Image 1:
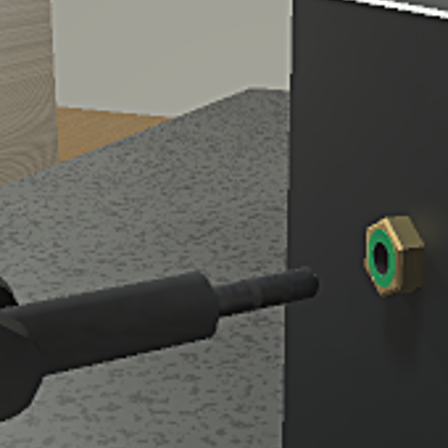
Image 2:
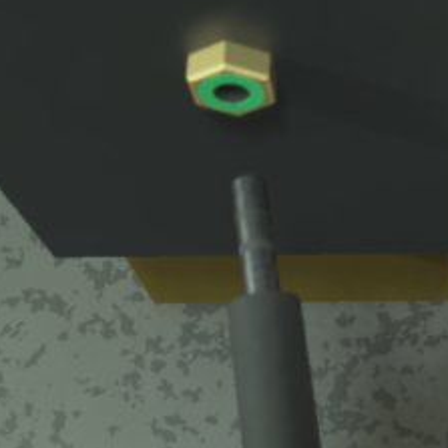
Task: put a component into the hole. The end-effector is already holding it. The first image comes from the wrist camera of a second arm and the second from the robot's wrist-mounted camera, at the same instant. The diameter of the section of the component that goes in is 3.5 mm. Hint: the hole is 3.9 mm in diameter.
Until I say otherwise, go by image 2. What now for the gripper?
Swing the component's rear end 9 degrees left, pivoting on its leading end. Move the component 2 mm left and 1 mm closer to the camera. Then slide it straight in.
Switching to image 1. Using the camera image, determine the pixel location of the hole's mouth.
(381, 258)
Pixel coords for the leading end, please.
(312, 281)
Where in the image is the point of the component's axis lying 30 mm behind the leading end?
(55, 335)
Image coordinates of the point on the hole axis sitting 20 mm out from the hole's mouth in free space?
(220, 278)
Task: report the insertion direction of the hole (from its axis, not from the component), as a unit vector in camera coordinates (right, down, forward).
[0.92, -0.11, 0.38]
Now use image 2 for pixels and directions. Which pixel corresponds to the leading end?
(248, 179)
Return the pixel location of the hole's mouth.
(231, 93)
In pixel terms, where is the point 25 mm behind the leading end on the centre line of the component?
(277, 414)
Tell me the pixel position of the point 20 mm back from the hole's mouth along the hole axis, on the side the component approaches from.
(218, 267)
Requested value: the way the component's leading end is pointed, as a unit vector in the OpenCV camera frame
[-0.16, -0.90, 0.40]
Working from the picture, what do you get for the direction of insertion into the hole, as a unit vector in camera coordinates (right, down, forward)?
[0.00, -0.91, 0.41]
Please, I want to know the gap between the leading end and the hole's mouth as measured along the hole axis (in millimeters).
10 mm
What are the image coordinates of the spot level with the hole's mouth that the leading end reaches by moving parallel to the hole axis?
(253, 97)
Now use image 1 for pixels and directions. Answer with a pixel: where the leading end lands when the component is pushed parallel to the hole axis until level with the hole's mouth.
(389, 271)
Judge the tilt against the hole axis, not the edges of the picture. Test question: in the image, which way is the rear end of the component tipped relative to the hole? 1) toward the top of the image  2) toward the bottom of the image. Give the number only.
2
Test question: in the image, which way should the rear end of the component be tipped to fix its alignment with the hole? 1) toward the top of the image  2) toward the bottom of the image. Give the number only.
1
